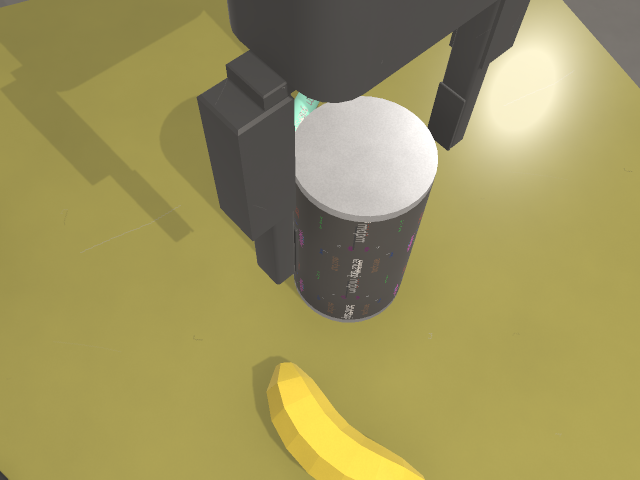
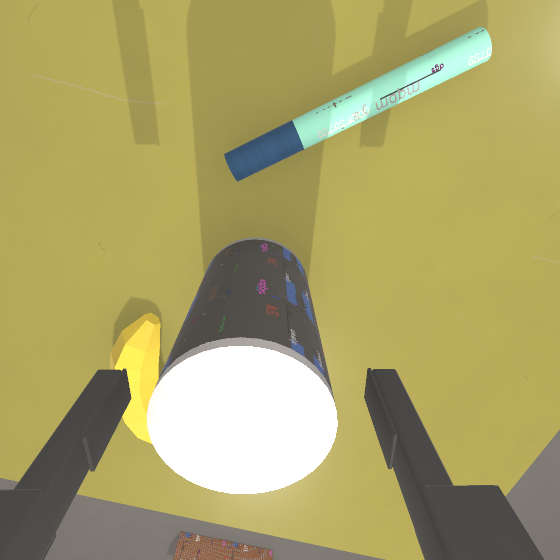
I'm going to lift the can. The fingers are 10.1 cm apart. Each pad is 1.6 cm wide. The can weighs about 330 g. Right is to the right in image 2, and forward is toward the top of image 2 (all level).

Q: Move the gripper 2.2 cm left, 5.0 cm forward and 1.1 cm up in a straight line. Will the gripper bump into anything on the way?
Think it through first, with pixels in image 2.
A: Path of the gripper's tip: [248, 383] to [177, 286]
Height above the table: 9.1 cm to 10.2 cm
Nothing is in the way.
Answer: No.
